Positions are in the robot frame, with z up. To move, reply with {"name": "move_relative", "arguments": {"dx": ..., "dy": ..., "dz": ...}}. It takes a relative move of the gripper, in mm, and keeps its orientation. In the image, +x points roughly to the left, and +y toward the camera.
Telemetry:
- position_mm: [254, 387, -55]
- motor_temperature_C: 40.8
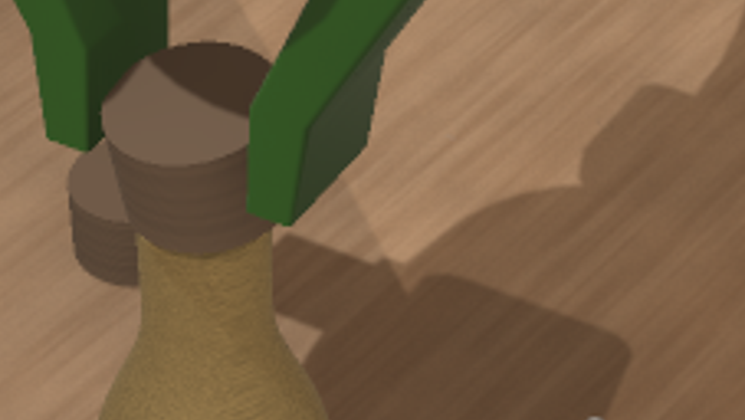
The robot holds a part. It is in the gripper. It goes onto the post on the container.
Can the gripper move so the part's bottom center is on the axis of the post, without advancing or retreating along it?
{"name": "move_relative", "arguments": {"dx": 2, "dy": -5, "dz": 0}}
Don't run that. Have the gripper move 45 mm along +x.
{"name": "move_relative", "arguments": {"dx": 45, "dy": 0, "dz": 0}}
